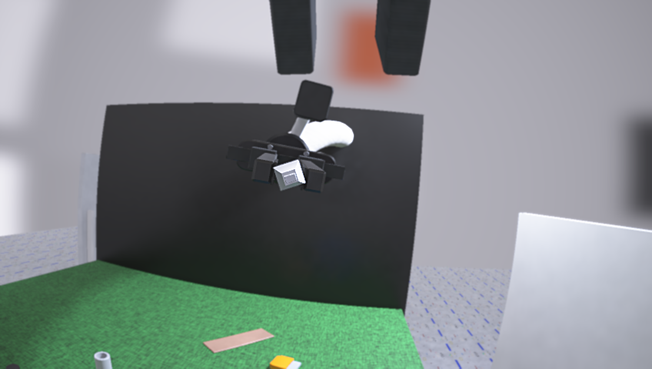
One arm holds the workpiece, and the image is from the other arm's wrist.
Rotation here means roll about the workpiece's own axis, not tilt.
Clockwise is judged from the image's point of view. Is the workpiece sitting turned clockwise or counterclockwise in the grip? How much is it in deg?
28° counterclockwise
